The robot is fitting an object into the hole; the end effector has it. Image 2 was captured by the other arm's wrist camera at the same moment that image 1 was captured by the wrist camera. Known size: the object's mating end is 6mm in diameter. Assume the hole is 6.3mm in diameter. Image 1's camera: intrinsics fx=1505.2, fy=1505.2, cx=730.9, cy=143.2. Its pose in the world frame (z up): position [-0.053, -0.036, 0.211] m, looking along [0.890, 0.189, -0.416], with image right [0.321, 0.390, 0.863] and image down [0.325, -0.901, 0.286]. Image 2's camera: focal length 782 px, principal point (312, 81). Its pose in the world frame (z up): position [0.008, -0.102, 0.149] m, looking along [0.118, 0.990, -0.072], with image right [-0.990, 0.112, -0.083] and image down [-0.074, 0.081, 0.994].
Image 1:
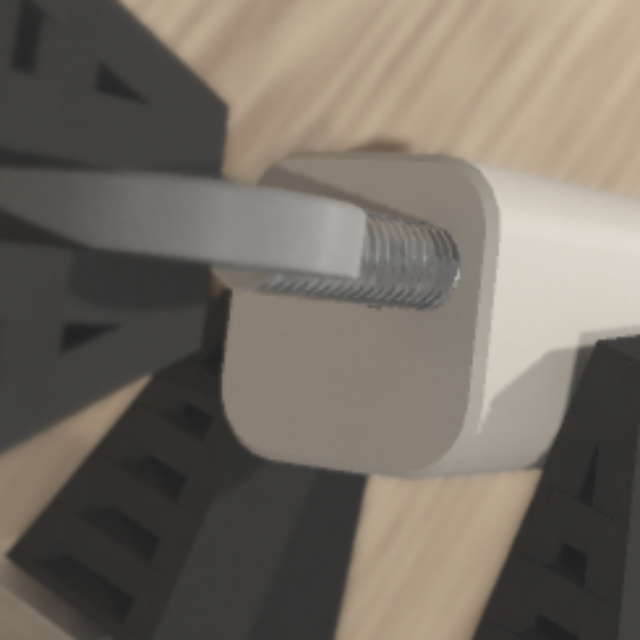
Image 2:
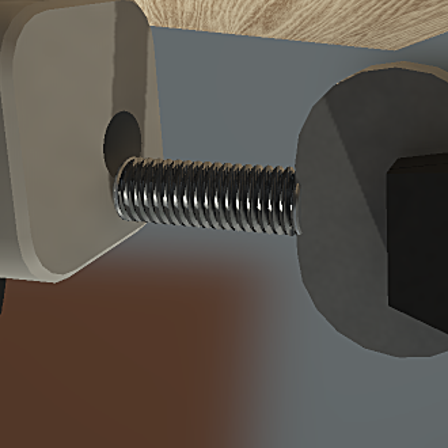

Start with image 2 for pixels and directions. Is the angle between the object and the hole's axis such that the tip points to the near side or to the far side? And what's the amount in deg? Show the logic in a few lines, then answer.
If it were straight, the object would be seen about 59° from end-on
It's seen about 60° from end-on
Its back end leans 60 - 59 = 1° to the far side, so its tip points to the near side
Answer: Near side, 1°
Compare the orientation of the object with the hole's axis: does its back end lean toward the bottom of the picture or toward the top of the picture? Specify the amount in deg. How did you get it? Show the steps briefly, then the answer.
Tip at (128, 188)
20 mm back along its center line: (340, 205)
If it were straight, that would be at (338, 199)
The difference has a component of 5.9 px toward the bottom of the picture
At about 12.12 px/mm, that's 5.9 / 12.12 = 0.5 mm
Its back end leans asin(0.5 / 20) = 1° that way, so its tip points toward the top of the picture
Answer: Down, 1°
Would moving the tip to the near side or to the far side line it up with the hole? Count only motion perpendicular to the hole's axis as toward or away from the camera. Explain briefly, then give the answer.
Image 2: tip at (128, 188), hole at (123, 145)
Image 1: tip at (425, 267), hole at (381, 262)
Let g be the gap along the axis, d the offset away from image 2's camera, and s the offset downward in image 2
s ≈ 3.8 mm
In image 2 it looks 0.7 mm out along the axis: 0.85 g + 0.53 d - 0.02 s = 0.7
In image 1 it looks 0.0 mm across the axis (down is positive): -0.97 d + 0.26 s = 0.0
Solving: g = 0.3 mm, d = 1.0 mm
Answer: Near side
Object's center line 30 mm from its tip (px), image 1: (59, 210)
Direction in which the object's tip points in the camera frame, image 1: [0.41, 0.17, 0.90]
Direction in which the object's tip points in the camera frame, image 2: [-0.96, -0.03, 0.29]
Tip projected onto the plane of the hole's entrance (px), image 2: (126, 188)
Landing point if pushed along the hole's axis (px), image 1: (428, 267)
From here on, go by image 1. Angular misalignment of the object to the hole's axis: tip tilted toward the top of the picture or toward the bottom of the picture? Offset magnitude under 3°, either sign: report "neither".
neither
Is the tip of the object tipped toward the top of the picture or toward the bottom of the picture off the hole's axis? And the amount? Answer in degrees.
Down, 1°
